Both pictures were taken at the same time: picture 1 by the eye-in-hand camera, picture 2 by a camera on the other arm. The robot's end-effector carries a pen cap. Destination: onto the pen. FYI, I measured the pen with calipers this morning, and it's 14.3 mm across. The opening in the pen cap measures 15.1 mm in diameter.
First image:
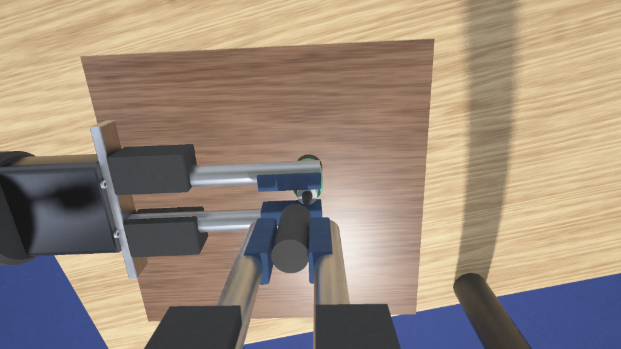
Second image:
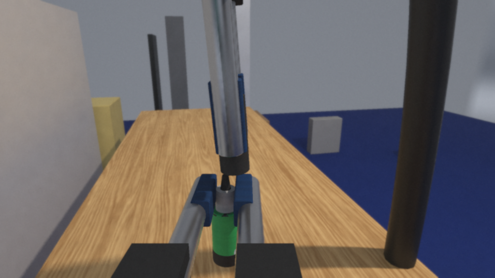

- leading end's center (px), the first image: x=295, y=217
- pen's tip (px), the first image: x=306, y=202
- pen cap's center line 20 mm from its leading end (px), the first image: x=293, y=232
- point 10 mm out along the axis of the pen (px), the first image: x=306, y=209
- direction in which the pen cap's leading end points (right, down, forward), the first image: [0.02, -0.29, 0.96]
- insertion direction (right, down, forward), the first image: [0.01, -0.35, 0.94]
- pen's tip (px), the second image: x=225, y=175
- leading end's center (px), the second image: x=235, y=169
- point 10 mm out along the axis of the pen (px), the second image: x=224, y=160
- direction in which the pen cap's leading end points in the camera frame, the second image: [0.06, 0.95, 0.31]
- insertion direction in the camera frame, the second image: [0.00, 0.95, 0.30]
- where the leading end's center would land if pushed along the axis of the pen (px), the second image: x=235, y=179
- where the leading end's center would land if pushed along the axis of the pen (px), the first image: x=296, y=212
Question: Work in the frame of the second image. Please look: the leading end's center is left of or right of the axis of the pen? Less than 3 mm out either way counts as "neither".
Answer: right
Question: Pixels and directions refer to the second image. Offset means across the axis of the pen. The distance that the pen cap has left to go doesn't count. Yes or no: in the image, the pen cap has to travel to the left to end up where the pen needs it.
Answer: Yes
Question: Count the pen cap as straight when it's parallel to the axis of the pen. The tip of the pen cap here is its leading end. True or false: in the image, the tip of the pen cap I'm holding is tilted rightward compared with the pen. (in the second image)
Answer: True
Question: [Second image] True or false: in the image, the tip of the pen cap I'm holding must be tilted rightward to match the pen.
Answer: False
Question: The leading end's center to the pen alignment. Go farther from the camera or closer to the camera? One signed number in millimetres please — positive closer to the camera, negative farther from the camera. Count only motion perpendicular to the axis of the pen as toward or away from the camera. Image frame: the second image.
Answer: -7.2
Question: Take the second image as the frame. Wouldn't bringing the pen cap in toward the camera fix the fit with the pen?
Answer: No
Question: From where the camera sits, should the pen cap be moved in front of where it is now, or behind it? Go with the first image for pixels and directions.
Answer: in front
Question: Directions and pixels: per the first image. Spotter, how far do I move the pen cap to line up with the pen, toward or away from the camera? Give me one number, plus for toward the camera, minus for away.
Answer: +7.6 mm
